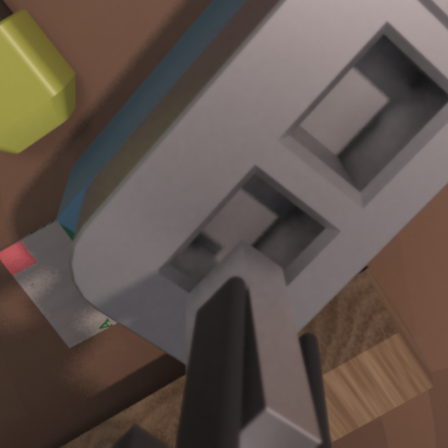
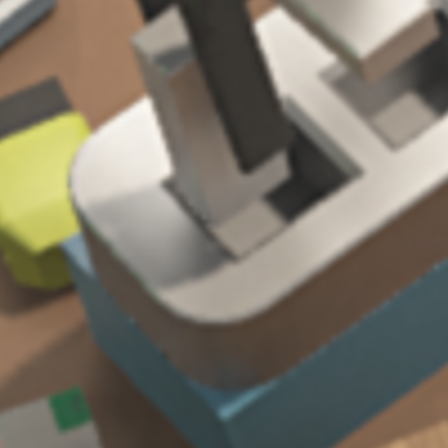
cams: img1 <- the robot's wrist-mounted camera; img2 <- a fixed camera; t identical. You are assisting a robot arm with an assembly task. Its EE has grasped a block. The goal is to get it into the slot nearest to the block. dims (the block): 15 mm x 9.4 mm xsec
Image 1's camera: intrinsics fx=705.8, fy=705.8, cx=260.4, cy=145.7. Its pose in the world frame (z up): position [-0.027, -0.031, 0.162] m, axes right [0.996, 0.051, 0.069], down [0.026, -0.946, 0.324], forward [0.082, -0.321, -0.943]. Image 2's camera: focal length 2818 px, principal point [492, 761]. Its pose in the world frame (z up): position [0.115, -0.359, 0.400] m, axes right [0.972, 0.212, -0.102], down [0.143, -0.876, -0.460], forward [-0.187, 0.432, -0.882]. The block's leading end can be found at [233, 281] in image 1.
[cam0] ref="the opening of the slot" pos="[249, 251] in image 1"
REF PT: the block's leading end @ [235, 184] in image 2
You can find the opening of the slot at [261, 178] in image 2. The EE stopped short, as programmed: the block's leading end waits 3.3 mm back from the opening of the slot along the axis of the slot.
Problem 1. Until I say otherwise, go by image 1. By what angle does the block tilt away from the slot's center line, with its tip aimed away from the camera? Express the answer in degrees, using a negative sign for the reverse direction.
-1

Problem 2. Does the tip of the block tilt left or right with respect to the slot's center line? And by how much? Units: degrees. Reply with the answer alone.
right, 2°

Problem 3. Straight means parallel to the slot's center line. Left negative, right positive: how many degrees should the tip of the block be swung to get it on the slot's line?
-2°

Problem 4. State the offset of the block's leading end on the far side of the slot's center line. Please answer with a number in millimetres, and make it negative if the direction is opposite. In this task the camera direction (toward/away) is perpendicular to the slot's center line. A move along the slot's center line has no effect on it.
+3.5

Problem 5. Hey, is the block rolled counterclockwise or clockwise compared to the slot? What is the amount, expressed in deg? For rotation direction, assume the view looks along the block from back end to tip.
0°
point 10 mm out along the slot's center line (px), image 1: [256, 281]
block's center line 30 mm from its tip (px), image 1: [247, 406]
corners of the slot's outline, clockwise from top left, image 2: [172, 183], [285, 105], [351, 172], [237, 252]
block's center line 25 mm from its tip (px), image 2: [206, 89]
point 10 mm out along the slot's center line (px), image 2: [253, 139]
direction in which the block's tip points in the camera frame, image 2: [0.09, 0.39, 0.92]
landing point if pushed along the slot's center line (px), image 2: [237, 197]
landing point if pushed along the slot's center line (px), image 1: [232, 272]
